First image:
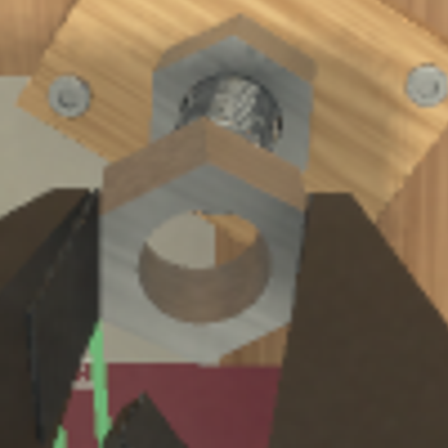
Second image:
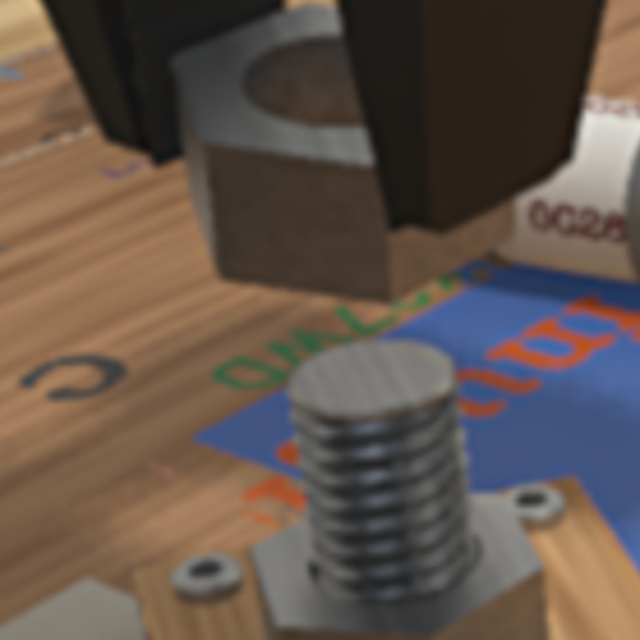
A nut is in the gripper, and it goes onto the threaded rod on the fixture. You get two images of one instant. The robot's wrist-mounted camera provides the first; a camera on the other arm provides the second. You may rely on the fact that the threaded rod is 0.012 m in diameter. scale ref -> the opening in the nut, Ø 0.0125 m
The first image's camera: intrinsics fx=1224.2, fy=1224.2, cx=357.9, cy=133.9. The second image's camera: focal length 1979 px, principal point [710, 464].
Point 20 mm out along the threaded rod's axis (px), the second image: [335, 97]
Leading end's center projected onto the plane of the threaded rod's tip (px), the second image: [371, 375]

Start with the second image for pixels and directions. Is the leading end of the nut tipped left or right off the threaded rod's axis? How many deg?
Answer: Left, 3 degrees

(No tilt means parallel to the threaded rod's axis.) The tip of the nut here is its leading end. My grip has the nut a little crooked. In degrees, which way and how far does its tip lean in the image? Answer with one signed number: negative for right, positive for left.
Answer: 3°
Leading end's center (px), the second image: [350, 217]
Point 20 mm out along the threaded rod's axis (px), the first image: [188, 250]
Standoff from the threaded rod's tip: 11.8 mm
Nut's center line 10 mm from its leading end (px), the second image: [342, 82]
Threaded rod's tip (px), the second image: [371, 374]
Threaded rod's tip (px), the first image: [214, 169]

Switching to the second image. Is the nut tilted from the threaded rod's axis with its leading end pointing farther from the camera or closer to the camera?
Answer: Farther

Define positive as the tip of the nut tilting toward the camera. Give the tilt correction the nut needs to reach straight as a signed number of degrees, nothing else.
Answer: 10
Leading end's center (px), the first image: [201, 215]
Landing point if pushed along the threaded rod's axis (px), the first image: [215, 170]
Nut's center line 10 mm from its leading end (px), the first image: [205, 267]

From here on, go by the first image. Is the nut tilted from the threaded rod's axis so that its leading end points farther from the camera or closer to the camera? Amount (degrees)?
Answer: Closer, 1 degree
